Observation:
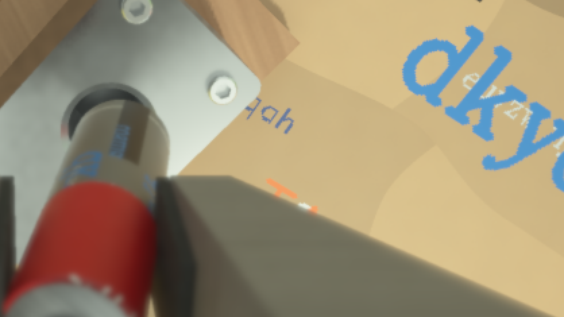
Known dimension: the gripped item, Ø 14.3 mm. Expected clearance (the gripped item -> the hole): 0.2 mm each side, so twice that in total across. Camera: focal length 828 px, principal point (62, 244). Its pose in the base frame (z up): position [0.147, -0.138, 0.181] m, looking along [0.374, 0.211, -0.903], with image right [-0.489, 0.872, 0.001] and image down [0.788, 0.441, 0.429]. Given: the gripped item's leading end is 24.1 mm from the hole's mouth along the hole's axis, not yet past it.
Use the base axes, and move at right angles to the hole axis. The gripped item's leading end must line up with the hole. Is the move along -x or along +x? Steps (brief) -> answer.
Move right ≈ -1.5 mm, along [-0.66, 0.75, 0.00]
Move farther from the camera ≈ 5.3 mm, along [0.75, 0.66, 0.00]
x: -1.5 × -0.66 + 5.3 × 0.75 = 5.0 mm
Final answer: +x
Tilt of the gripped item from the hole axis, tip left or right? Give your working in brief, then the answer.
Tip at (121, 145)
30 mm back along its center line: (95, 242)
If it were straight, that would be at (139, 229)
The difference has a component of 45.4 px left
At about 8.69 px/mm, that's 45.4 / 8.69 = 5.2 mm
Its tail end leans asin(5.2 / 30) = 10° that way, so its tip points right
Final answer: right
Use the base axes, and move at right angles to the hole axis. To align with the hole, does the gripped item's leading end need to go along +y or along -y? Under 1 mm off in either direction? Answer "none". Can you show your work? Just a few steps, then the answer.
Move right ≈ -1.5 mm, along [-0.66, 0.75, 0.00]
Move farther from the camera ≈ 5.3 mm, along [0.75, 0.66, 0.00]
y: -1.5 × 0.75 + 5.3 × 0.66 = 2.4 mm
Final answer: +y
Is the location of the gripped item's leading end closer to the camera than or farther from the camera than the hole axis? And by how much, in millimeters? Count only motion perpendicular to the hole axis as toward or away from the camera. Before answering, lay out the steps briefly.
Tip at (121, 145), hole at (109, 131)
Gap along the axis ≈ 24.1 mm
Pushed straight in, it lands at (112, 100)
Its miss has a component of 29.1 px closer to the camera
Scale that way ≈ 5.52 px/mm
Offset = 29.1 / 5.52 = 5.3 mm
Final answer: 5.3 mm closer
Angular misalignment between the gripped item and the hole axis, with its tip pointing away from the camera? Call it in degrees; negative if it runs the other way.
-1
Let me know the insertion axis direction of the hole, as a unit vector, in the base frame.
[0.00, 0.00, -1.00]
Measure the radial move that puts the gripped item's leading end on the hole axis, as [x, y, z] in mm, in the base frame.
[4.9, 2.4, 0.0]
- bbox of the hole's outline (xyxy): [68, 90, 151, 170]
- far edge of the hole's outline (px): (116, 169)
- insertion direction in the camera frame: [0.00, -0.43, 0.90]
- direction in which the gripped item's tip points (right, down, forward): [0.16, -0.48, 0.86]
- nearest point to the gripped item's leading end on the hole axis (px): (118, 180)
